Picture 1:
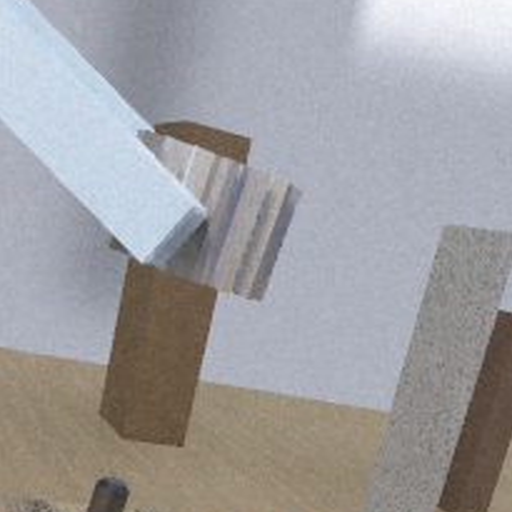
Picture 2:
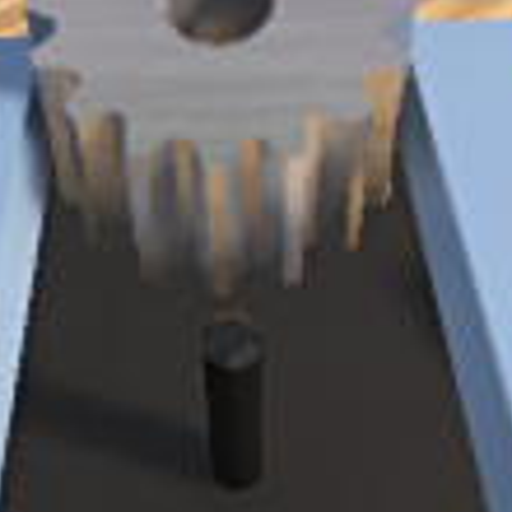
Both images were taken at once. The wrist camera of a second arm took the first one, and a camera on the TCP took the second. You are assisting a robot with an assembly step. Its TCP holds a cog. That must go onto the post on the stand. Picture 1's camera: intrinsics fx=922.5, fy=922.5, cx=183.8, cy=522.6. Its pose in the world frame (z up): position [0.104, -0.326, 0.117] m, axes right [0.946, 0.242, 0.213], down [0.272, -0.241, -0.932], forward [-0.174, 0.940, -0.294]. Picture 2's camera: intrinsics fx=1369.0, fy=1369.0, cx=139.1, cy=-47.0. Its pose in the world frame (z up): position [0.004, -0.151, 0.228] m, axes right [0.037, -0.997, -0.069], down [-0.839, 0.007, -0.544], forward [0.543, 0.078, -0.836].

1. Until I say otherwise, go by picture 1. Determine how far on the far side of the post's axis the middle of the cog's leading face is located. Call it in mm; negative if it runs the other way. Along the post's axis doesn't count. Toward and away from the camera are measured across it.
+0.1
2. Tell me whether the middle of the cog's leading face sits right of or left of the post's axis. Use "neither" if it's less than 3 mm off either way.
neither
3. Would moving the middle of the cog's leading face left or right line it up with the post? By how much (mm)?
right, 0.7 mm
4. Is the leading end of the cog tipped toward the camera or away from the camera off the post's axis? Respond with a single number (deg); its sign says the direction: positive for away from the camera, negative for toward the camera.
+0.1
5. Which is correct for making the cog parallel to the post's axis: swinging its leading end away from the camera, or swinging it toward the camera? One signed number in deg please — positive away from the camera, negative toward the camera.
-0.1
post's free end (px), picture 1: (115,481)
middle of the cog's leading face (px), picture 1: (183,271)
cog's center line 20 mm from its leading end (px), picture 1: (219,166)
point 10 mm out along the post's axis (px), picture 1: (130,436)
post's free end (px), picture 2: (231,334)
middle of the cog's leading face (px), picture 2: (223,138)
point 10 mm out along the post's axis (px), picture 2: (230,296)
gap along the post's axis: 44.1 mm
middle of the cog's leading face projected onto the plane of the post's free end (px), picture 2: (231,340)
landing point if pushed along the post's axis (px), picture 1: (112,480)
